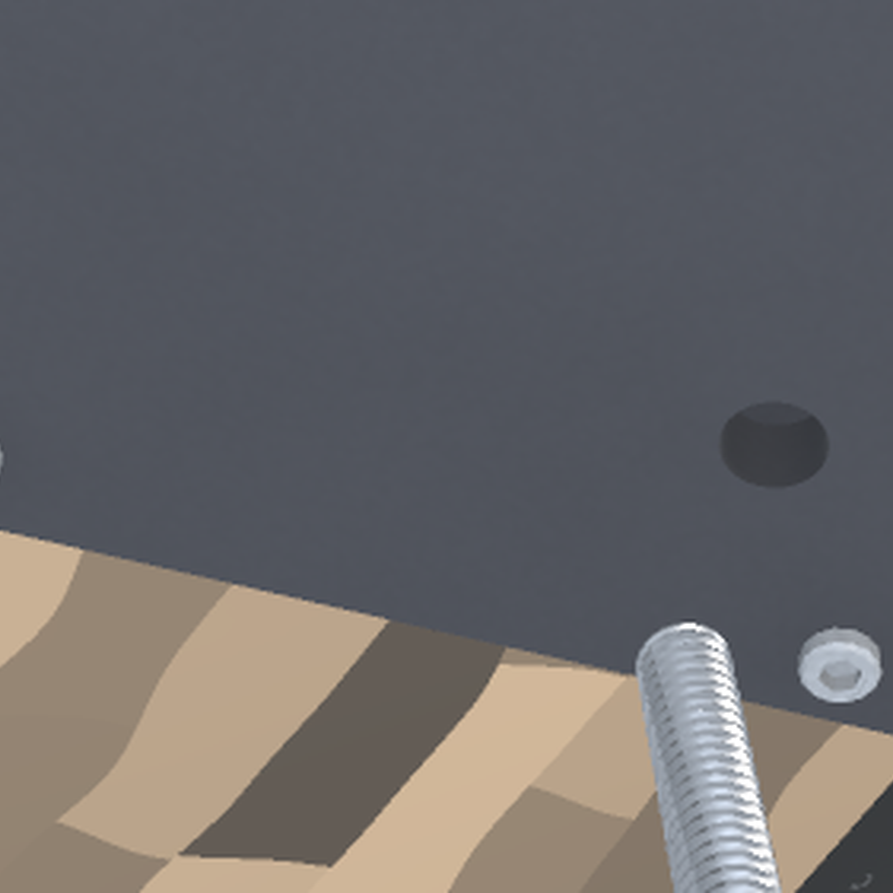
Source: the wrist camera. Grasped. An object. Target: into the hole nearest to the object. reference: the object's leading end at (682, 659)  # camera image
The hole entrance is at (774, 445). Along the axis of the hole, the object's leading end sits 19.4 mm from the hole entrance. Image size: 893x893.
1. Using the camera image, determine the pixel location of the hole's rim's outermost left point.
(718, 442)
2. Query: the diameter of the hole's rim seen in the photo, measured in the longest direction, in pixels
110 px
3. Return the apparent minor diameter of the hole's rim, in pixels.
85 px
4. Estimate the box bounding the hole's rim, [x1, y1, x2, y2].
[719, 402, 828, 487]
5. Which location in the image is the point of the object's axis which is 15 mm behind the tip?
(721, 855)
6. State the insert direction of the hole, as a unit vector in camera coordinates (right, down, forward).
[0.00, -0.51, 0.86]
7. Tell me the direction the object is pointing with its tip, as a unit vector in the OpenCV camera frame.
[-0.18, -0.40, 0.90]
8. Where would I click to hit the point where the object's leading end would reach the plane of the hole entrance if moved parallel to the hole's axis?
(701, 418)
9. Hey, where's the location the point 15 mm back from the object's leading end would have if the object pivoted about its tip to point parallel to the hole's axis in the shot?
(665, 885)
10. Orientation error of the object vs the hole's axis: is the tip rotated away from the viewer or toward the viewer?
away
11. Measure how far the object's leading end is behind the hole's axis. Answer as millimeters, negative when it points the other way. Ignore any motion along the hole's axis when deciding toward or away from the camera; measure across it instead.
-1.7
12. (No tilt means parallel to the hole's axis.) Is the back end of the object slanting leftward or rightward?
It slants rightward.
